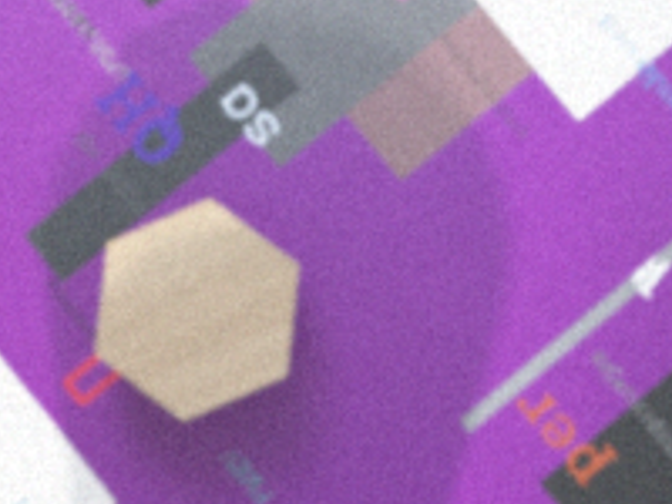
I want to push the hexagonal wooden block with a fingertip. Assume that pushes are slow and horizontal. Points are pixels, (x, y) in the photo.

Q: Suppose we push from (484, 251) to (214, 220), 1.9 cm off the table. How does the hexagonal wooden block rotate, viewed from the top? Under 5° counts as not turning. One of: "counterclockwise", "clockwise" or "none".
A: counterclockwise
